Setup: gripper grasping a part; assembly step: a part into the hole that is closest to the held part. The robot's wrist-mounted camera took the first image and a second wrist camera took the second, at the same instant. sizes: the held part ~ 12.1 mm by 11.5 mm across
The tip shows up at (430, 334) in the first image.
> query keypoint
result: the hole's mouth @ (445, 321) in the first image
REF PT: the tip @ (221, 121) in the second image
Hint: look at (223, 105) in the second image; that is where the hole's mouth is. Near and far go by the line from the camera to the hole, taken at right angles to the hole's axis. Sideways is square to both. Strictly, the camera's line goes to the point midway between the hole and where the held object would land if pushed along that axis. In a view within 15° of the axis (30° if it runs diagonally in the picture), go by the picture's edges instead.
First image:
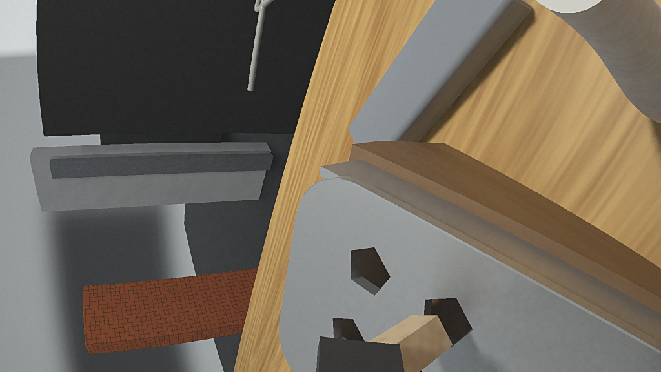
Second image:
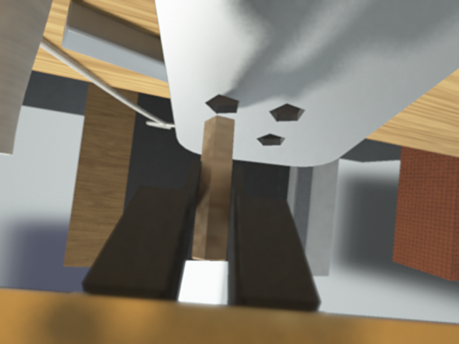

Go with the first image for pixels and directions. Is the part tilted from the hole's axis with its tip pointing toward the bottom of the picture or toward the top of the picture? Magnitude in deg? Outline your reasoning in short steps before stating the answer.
Tip at (430, 334)
10 mm back along its center line: (402, 354)
If it were straight, that would be at (405, 356)
The difference has a component of 3.5 px toward the top of the picture
At about 4.66 px/mm, that's 3.5 / 4.66 = 0.8 mm
Its tail end leans asin(0.8 / 10) = 5° that way, so its tip points toward the bottom of the picture
Answer: down, 5 degrees
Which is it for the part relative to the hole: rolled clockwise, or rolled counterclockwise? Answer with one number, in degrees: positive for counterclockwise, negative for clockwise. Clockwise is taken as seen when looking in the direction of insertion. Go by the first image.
2
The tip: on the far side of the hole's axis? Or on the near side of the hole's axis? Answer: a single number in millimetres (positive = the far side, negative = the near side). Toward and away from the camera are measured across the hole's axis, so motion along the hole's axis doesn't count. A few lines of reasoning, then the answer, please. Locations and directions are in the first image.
The first image: tip at (430, 334), hole at (445, 321)
The second image: tip at (221, 121), hole at (223, 105)
Let g be the gap along the axis, d the offset away from the first image's camera, and s the offset downward in the first image
s ≈ -0.1 mm
In the first image it looks 4.5 mm out along the axis: 0.63 g + 0.77 d = 4.5
In the second image it looks -0.2 mm across the axis (right is positive): 0.95 d + 0.32 s = -0.2
Solving: g = 7.4 mm, d = -0.2 mm
Answer: -0.2
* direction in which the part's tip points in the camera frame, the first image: [0.76, -0.15, 0.64]
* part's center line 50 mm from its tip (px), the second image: (210, 256)
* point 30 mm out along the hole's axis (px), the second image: (215, 177)
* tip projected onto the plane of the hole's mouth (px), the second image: (222, 105)
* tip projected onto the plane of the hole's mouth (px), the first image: (445, 320)
